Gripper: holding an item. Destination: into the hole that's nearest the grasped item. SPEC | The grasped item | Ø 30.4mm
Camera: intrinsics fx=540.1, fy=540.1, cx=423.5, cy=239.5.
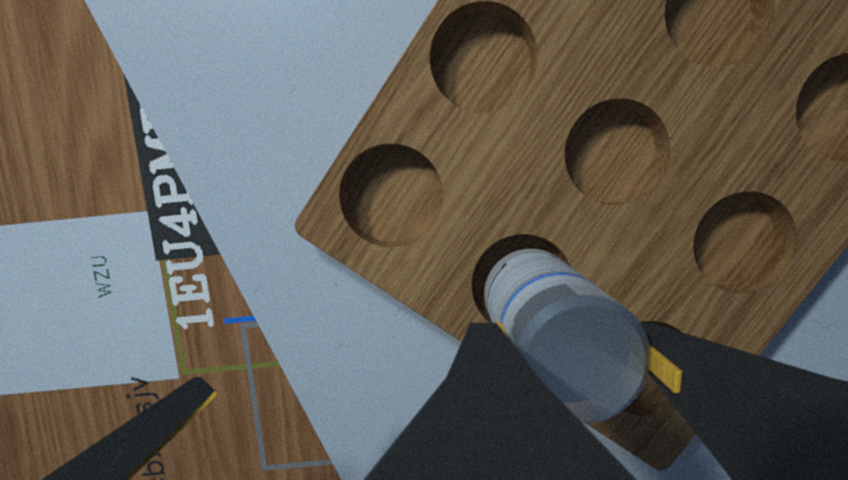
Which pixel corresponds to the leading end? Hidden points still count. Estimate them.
[528, 292]

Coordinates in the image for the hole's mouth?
[522, 284]

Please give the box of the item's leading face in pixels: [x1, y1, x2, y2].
[489, 253, 567, 329]

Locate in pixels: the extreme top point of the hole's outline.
[523, 234]

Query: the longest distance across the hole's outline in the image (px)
102

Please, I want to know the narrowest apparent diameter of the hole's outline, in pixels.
98

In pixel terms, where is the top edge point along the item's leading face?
[529, 253]

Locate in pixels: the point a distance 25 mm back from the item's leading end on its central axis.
[544, 312]

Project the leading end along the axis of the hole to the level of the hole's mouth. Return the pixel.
[515, 275]

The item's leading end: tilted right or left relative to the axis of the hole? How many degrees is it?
0°

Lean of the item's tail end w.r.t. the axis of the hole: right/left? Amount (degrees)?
0°

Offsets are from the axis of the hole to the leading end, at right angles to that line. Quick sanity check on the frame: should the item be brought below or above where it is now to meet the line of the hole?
Below

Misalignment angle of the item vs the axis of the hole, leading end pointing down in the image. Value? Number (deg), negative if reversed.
0

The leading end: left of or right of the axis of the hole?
left

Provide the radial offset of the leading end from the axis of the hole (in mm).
4
